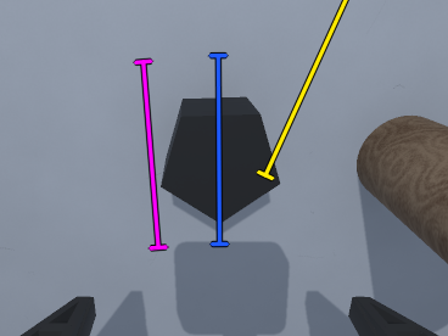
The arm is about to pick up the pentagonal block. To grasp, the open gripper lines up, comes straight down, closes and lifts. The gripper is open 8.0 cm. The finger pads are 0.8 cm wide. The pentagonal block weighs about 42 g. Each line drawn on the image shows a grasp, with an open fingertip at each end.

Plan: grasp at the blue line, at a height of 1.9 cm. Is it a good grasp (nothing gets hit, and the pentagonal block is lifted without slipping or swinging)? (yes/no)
yes
